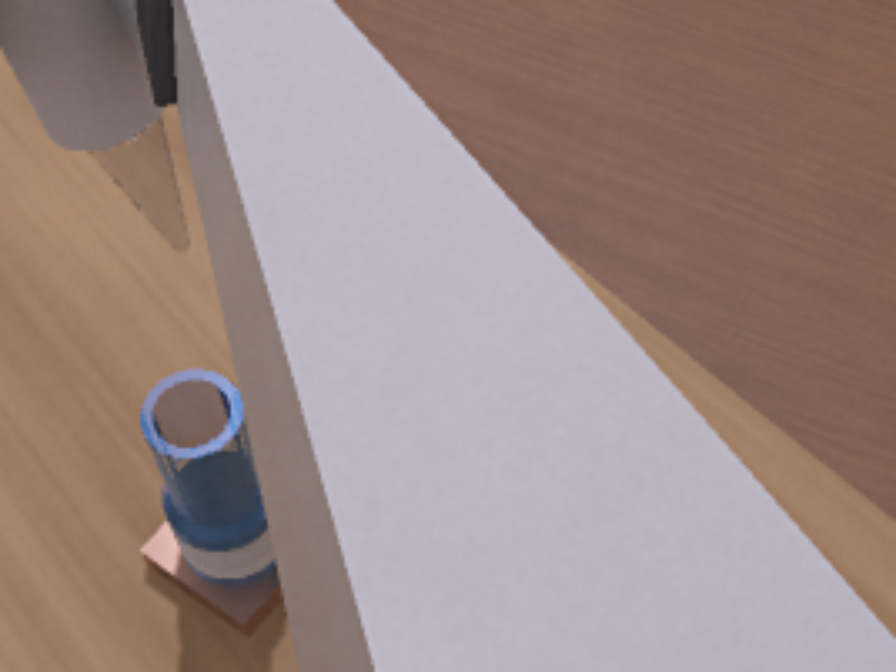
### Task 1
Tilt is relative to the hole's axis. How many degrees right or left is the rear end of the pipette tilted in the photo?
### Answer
7° left.
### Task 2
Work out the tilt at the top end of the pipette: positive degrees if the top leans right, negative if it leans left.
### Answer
-7°
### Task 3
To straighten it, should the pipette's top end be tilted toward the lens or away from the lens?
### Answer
Toward the lens, 10 degrees.
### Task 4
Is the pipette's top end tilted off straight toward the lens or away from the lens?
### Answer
Away from the lens, 10 degrees.
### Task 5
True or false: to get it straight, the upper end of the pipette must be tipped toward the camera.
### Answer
True
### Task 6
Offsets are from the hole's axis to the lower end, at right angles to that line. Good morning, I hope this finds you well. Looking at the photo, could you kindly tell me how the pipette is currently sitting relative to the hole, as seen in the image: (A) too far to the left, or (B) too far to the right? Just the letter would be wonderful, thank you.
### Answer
B
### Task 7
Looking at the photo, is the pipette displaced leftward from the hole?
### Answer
No
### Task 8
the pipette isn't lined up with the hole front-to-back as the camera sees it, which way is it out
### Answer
back, away from the camera
